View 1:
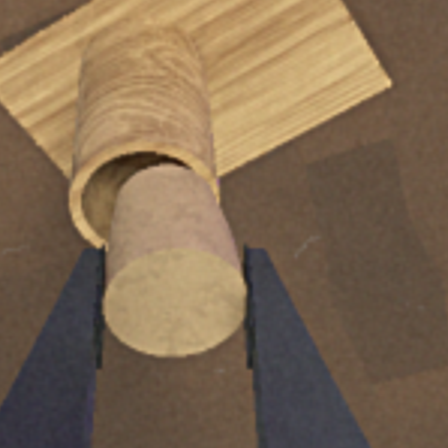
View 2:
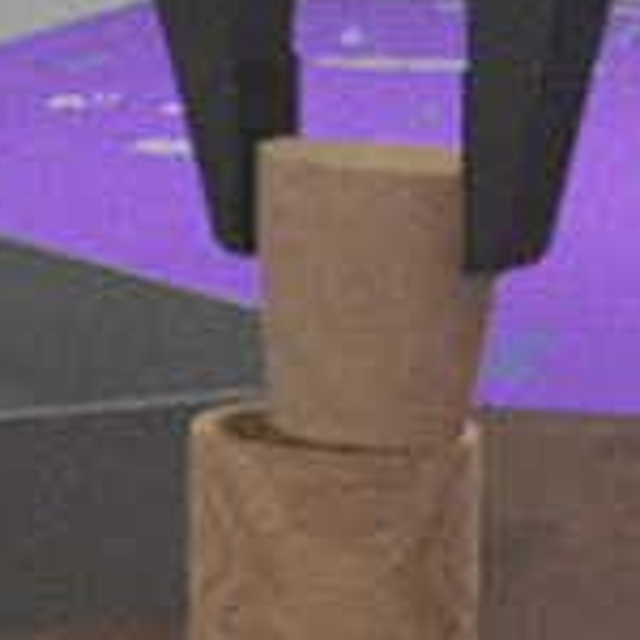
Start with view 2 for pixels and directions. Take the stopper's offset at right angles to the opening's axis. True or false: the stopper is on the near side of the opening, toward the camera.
True

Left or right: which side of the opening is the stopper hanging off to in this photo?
right

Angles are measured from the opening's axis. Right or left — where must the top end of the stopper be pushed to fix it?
It must be pushed to the left.
